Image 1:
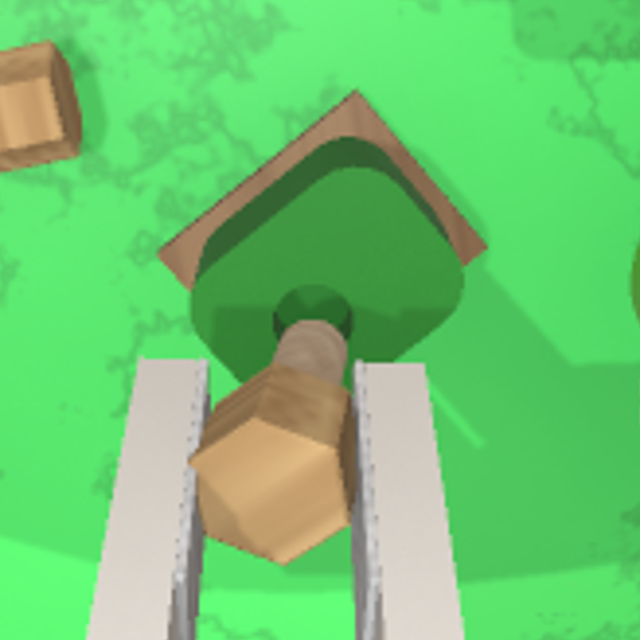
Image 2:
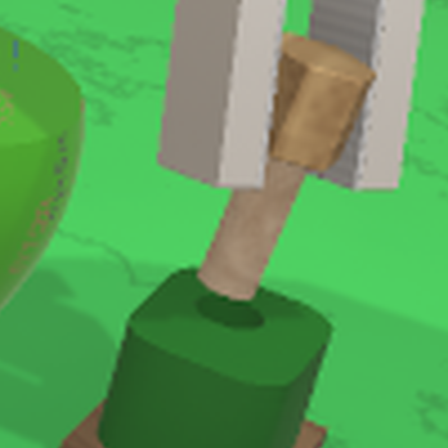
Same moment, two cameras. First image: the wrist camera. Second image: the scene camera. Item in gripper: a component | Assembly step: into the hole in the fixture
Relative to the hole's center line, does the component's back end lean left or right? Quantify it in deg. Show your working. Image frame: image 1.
Leading end at (313,351)
30 mm back along its center line: (287,436)
If it were straight, that would be at (317,436)
The difference has a component of 30.1 px left
At about 7.78 px/mm, that's 30.1 / 7.78 = 3.9 mm
Its back end leans asin(3.9 / 30) = 7° that way, so its leading end points right
Answer: Left, 7 deg

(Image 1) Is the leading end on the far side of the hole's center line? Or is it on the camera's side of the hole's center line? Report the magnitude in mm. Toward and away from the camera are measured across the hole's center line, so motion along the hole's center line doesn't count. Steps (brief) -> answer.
Image 1: leading end at (313,351), hole at (313,322)
Image 2: leading end at (225,285), hole at (229,312)
Let g be the gap along the axis, d the offset away from image 1's camera, and s the offset to the right in image 1
s ≈ -0.3 mm
In image 1 it looks 4.5 mm out along the axis: 0.35 g + 0.94 d = 4.5
In image 2 it looks 4.5 mm out along the axis: 0.91 g + 0.31 d - 0.28 s = 4.5
Solving: g = 3.7 mm, d = 3.4 mm
Answer: Far side, 3.4 mm

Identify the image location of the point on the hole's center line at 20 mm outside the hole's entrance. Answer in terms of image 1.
(316,372)

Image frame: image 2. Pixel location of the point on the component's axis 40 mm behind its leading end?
(310,88)

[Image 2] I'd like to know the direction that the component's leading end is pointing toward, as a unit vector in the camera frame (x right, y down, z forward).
[-0.29, 0.89, 0.36]

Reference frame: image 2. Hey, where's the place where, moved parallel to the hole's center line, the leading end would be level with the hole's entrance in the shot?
(220,302)

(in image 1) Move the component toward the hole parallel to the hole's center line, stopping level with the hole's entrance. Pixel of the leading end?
(312,342)

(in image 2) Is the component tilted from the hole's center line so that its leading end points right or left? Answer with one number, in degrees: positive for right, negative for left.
-6

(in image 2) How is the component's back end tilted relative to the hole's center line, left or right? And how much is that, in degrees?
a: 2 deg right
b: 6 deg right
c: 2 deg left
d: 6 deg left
b
